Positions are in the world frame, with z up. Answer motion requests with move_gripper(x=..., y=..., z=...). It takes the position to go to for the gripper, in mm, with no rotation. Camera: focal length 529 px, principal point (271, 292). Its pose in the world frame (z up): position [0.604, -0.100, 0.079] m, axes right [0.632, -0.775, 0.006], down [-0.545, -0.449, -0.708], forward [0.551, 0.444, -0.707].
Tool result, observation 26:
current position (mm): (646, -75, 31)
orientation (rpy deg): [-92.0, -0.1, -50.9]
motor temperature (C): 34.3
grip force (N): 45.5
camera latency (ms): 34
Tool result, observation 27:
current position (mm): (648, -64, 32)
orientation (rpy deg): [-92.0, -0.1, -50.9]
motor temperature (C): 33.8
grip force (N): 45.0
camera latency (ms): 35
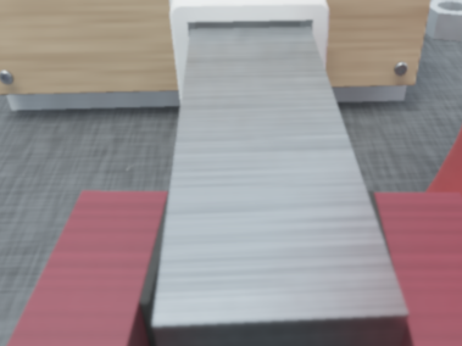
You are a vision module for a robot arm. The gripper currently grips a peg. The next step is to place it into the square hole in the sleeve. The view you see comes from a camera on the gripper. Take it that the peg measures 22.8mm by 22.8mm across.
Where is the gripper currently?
(648, -64, 32)
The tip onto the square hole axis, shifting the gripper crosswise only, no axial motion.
move_gripper(x=648, y=-64, z=32)
